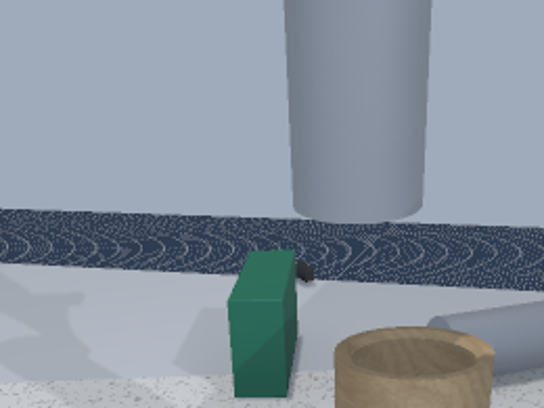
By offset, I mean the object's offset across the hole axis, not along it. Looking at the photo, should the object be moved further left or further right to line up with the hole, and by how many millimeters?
Further right, 15.0 mm
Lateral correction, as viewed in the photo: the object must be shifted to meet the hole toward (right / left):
Right
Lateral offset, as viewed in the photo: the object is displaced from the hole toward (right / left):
Left
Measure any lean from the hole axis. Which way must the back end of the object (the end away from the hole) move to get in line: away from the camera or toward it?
Away from the camera
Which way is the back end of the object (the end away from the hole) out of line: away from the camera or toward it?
Toward it
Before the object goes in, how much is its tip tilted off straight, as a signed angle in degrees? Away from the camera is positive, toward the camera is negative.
+6°
